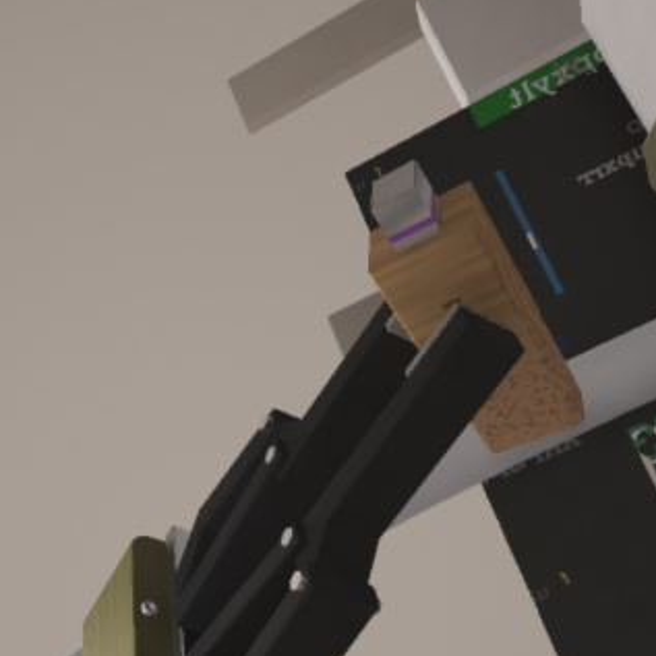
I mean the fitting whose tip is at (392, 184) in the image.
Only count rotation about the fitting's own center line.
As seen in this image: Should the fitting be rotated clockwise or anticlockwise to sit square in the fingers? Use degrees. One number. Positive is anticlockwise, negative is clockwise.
+16
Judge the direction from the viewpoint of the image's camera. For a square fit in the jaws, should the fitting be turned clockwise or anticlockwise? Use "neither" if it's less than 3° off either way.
Anticlockwise
